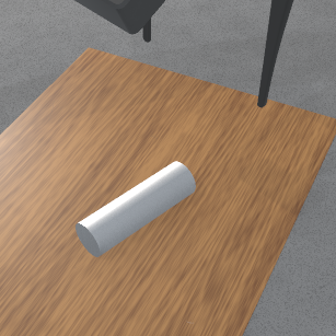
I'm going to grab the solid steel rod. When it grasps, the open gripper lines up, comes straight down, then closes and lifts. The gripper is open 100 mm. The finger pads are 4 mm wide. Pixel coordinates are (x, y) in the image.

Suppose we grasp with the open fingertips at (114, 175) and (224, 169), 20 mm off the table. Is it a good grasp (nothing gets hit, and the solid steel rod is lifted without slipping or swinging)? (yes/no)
no
